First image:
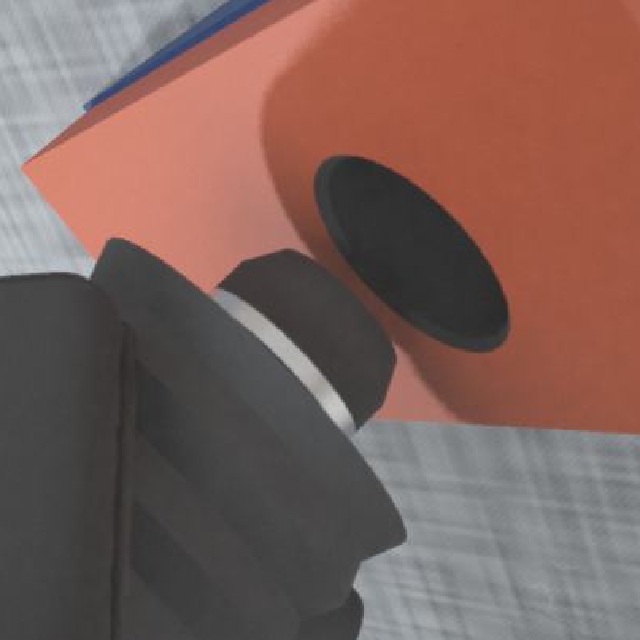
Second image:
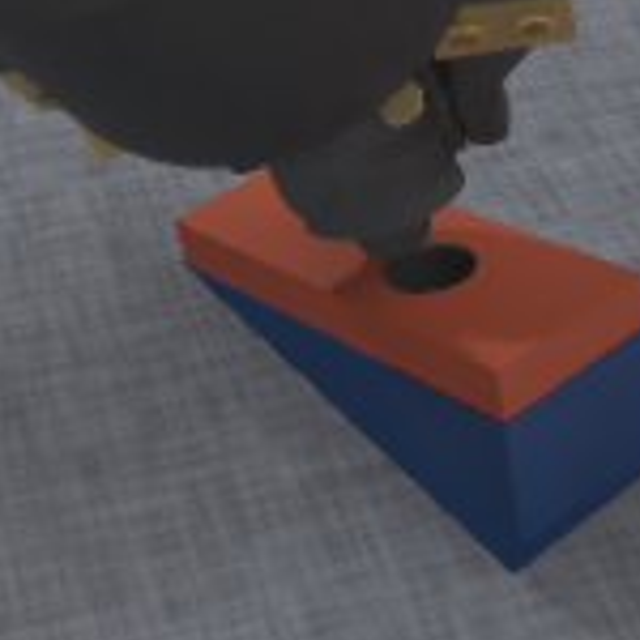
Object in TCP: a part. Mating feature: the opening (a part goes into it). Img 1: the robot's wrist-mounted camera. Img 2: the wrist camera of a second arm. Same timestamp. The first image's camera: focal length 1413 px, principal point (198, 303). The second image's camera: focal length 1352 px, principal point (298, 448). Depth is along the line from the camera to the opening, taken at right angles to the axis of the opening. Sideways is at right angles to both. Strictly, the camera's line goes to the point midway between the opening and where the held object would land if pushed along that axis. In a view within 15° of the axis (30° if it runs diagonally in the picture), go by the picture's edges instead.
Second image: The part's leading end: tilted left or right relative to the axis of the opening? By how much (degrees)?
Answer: 6° right

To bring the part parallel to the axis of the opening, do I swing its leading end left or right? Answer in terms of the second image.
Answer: Left

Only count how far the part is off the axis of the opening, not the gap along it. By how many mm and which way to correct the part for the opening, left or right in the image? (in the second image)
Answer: 4.5 mm right

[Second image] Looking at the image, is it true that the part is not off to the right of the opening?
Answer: Yes

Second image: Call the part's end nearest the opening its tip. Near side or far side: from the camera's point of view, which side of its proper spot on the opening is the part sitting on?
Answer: Far side

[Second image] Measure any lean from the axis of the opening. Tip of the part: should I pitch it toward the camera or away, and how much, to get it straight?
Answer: Away, 4°

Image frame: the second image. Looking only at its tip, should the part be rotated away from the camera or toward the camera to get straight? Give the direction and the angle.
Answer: Away from the camera, 4°
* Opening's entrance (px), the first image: (408, 256)
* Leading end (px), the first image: (337, 308)
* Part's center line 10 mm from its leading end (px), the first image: (229, 413)
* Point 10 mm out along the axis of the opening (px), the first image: (298, 361)
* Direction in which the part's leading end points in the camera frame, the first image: [0.71, -0.68, 0.19]
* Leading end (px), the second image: (397, 242)
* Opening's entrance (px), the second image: (429, 267)
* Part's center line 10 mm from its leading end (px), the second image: (380, 187)
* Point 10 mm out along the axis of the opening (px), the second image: (420, 213)
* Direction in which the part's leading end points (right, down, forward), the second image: [0.30, 0.79, 0.53]
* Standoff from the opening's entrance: 3.4 mm
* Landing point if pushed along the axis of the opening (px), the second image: (400, 260)
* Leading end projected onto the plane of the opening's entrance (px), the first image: (371, 275)
